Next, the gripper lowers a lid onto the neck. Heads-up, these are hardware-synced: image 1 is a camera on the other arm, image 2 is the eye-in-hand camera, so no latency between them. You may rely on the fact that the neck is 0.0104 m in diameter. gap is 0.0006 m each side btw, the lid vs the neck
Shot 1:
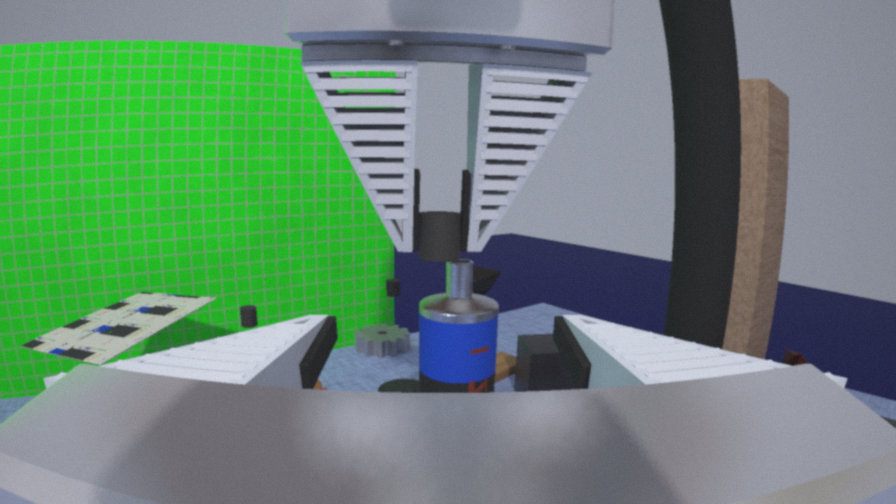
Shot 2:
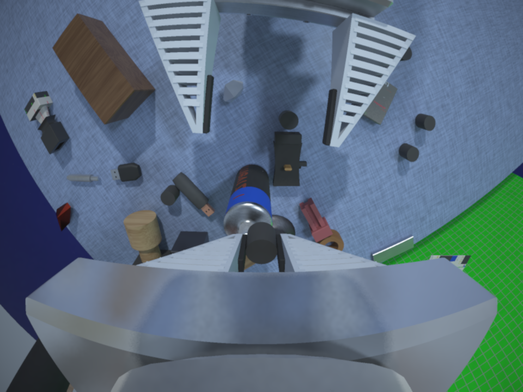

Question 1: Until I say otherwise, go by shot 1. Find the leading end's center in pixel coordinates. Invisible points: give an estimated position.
[439, 258]
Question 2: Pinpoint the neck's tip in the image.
[459, 261]
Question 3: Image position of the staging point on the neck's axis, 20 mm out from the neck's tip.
[461, 210]
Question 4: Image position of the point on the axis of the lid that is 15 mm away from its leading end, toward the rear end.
[440, 218]
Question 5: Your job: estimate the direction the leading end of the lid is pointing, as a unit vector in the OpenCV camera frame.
[-0.02, 0.99, 0.15]
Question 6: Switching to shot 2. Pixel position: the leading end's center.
[261, 233]
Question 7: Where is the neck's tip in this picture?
[246, 241]
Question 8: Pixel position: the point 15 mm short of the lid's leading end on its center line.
[261, 250]
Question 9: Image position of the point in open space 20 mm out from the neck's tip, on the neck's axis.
[244, 263]
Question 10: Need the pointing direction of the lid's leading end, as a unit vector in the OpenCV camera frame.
[0.00, -0.41, 0.91]
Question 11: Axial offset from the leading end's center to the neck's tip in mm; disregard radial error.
2.6 mm
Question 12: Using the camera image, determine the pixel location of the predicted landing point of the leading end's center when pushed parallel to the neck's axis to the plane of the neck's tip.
[261, 231]
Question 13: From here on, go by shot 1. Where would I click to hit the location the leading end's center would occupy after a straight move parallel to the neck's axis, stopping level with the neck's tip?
[439, 265]
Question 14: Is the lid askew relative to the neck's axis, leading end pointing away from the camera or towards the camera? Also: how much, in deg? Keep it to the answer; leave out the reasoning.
0 degrees
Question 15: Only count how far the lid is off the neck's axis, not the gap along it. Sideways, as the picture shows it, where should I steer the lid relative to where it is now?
Further right
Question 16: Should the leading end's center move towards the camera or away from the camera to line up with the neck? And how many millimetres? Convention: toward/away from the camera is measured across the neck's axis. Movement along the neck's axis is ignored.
away, 8.0 mm
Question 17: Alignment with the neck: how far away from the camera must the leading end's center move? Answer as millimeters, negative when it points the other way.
8.0
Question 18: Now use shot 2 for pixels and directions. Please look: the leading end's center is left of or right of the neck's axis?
right
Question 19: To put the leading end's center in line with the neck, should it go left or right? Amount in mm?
left, 8.3 mm
